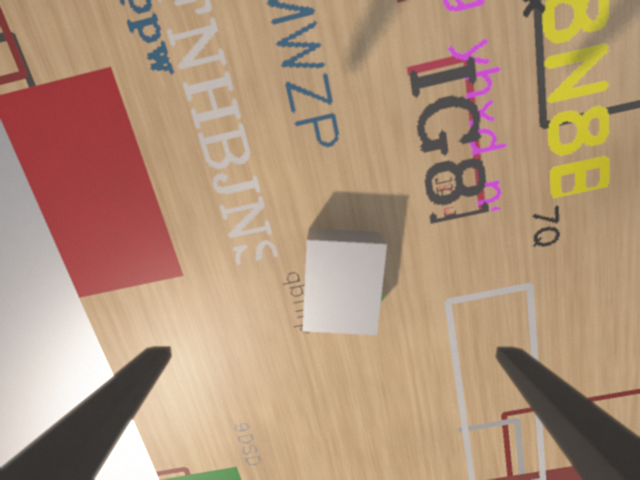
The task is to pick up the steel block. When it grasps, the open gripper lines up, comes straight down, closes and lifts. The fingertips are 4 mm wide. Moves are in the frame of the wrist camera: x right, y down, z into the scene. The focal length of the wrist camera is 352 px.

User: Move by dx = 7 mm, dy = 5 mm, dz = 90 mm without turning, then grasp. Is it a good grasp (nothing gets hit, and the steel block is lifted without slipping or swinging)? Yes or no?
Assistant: Yes

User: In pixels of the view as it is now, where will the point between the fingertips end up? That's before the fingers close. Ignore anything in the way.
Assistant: (340, 306)
